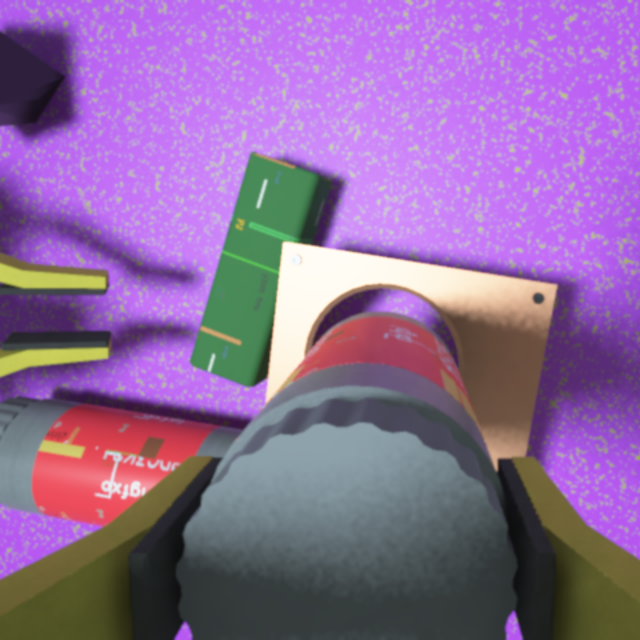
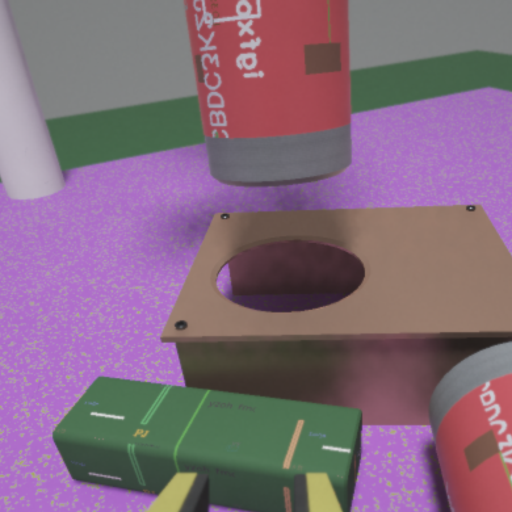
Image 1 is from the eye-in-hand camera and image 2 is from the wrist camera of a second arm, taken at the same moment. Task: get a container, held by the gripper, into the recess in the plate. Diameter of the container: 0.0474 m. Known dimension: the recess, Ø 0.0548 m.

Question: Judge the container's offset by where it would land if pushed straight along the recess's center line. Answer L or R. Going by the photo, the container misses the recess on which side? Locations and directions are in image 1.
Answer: R

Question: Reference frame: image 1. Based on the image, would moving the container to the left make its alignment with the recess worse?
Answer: No

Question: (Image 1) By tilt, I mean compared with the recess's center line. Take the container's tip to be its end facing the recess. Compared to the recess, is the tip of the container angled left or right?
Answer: Left.

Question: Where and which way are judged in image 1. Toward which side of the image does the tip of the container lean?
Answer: Left

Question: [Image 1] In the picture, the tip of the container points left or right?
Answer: left
